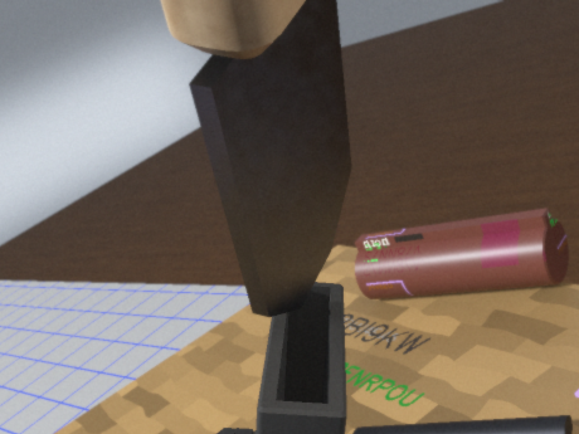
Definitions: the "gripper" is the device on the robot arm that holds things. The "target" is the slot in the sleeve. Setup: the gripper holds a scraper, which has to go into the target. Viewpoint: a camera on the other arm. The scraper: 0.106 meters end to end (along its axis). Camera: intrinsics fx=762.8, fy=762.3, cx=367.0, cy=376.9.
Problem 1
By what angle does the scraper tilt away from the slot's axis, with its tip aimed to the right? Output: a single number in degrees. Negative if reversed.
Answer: 9.1
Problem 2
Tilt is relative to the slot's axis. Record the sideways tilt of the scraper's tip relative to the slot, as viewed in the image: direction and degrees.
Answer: Right, 9.1°
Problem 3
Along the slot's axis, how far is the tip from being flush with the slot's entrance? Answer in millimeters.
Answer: 3 mm
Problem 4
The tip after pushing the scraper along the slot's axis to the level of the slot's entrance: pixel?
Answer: (311, 295)
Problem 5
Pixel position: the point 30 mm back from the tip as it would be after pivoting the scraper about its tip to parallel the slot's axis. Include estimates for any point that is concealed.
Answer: (329, 36)
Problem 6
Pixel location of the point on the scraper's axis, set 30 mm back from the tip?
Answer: (279, 79)
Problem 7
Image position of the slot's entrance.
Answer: (307, 335)
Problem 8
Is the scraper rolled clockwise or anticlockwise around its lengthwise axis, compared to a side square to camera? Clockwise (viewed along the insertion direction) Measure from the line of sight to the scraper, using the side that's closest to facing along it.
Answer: clockwise
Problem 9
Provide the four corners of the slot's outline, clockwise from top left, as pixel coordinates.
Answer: (290, 284), (330, 287), (329, 403), (275, 400)
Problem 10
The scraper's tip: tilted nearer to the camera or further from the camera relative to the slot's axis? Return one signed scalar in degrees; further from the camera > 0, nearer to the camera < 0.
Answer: 25.2
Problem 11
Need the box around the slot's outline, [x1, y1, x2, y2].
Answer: [275, 284, 330, 403]
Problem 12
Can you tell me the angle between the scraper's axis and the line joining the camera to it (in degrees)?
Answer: 42.7°
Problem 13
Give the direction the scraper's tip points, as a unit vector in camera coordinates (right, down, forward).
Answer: [0.05, 0.57, 0.82]
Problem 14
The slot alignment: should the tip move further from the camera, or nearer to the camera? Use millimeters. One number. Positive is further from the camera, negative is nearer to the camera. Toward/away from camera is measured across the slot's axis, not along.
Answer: -12
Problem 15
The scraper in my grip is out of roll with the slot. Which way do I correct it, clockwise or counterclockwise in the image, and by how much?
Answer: Counterclockwise, by 21.6°.
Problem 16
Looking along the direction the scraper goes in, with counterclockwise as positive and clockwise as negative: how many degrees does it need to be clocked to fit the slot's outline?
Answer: 21.6°
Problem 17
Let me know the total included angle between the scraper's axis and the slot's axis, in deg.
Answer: 26.7°
